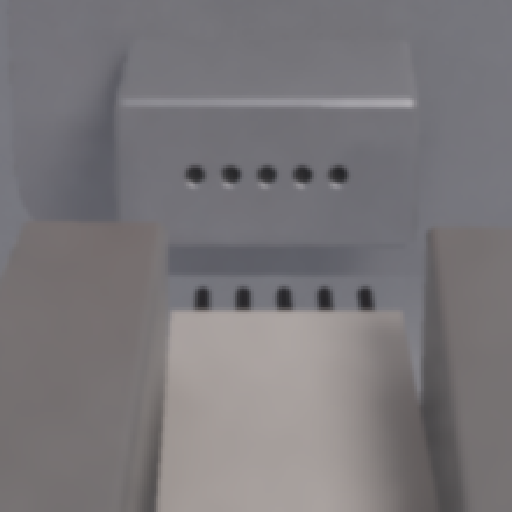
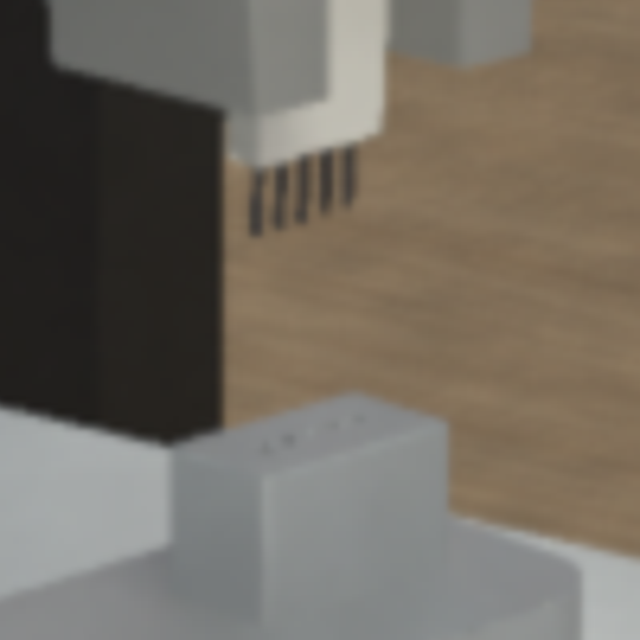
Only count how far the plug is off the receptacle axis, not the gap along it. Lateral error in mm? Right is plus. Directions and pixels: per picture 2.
-0.8 mm
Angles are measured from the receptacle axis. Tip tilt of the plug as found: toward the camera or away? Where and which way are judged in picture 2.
As found, the tip is tilted 3.6° away from the camera.
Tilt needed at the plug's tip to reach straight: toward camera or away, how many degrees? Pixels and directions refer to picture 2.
Toward, 3.6°
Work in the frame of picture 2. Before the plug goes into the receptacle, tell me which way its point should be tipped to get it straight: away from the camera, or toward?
Toward
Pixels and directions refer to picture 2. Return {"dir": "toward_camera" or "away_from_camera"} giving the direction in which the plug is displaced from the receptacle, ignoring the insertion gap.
{"dir": "toward_camera"}
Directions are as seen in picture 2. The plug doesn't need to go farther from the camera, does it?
Yes, it does.
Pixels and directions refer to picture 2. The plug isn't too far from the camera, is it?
No, it isn't.
